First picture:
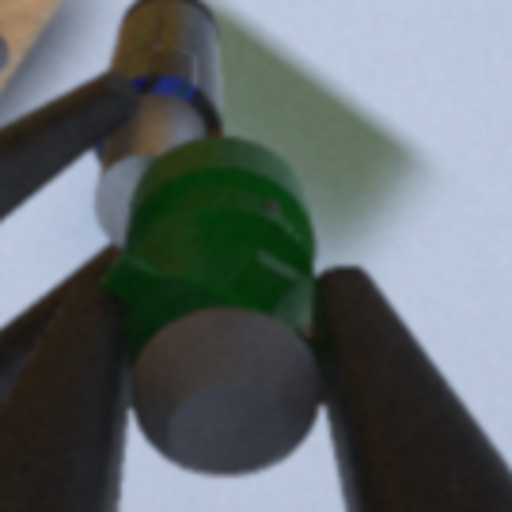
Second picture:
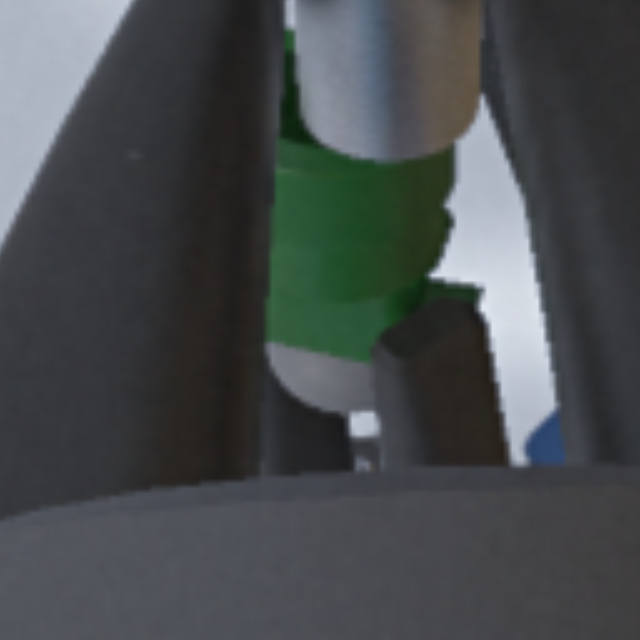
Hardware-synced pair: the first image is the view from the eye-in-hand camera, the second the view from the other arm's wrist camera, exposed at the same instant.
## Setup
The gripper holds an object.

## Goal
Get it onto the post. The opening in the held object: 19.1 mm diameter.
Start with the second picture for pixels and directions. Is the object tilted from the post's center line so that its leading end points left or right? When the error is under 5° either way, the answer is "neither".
neither
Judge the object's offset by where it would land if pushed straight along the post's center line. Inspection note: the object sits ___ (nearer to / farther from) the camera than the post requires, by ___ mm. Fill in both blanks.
Farther from, 9.0 mm
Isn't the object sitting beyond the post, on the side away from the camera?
Yes
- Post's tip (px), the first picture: (150, 206)
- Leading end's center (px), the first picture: (218, 217)
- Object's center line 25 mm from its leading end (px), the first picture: (222, 303)
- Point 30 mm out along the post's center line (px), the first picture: (140, 306)
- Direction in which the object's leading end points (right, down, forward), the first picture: [-0.04, -0.29, 0.96]
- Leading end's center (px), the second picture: (332, 92)
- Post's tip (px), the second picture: (390, 102)
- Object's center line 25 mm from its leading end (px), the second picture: (343, 243)
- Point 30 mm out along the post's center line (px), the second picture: (397, 290)
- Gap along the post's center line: 5.8 mm
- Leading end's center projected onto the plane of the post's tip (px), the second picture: (330, 52)
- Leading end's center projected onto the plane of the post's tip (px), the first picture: (217, 201)
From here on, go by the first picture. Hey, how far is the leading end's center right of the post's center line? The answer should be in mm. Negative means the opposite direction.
10.8
